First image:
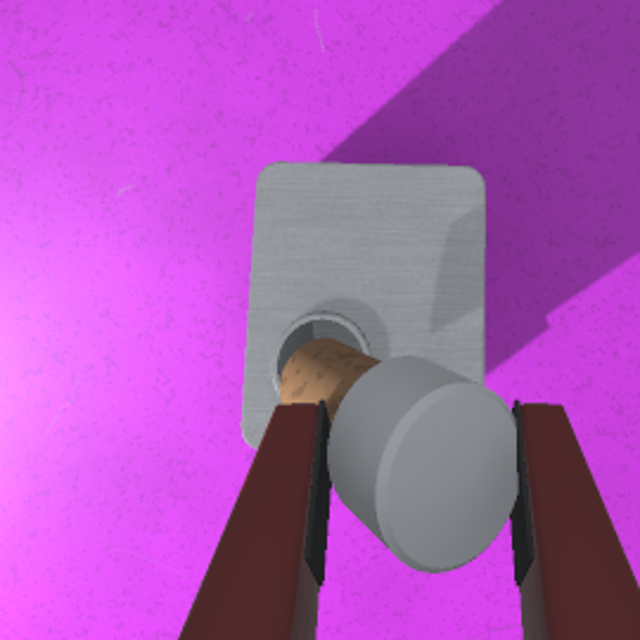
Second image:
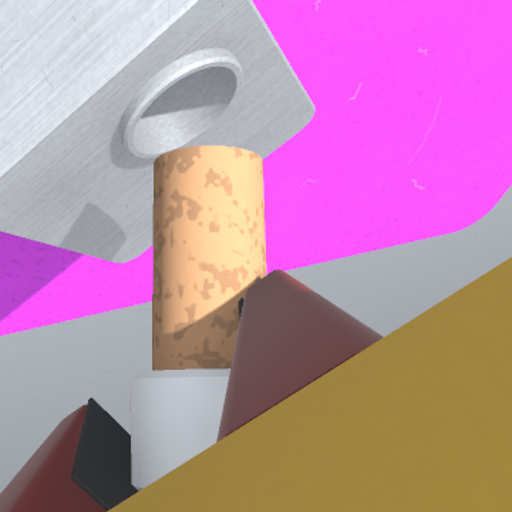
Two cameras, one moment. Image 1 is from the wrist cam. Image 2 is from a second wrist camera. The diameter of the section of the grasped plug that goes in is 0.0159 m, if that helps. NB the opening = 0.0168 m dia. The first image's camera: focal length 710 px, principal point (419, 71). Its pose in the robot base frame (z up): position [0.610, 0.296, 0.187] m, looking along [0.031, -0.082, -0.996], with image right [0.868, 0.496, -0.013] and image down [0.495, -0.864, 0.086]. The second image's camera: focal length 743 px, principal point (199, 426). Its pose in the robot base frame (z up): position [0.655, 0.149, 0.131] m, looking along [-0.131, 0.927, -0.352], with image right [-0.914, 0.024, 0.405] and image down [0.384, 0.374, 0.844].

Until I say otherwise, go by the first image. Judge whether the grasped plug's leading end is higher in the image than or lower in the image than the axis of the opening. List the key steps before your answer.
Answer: Tip at (319, 381), opening at (321, 365)
Gap along the axis ≈ 8.2 mm
Pushed straight in, it lands at (325, 370)
Its miss has a component of 5.6 px toward the bottom of the picture
Scale that way ≈ 5.57 px/mm
Offset = 5.6 / 5.57 = 1.0 mm
So: lower
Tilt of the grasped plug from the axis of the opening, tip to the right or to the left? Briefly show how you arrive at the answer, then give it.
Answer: Tip at (319, 381)
30 mm back along its center line: (401, 438)
If it were straight, that would be at (287, 435)
The difference has a component of 110.6 px to the right
At about 7.13 px/mm, that's 110.6 / 7.13 = 15.5 mm
Its tail end leans asin(15.5 / 30) = 31° that way, so its tip points to the left
So: left
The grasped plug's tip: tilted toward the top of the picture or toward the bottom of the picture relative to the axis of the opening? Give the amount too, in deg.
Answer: up, 3°
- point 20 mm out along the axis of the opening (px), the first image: (303, 392)
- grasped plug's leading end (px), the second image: (208, 164)
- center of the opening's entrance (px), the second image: (185, 112)
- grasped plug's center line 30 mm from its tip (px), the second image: (210, 384)
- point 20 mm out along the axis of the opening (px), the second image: (260, 232)
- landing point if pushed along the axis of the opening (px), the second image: (177, 115)
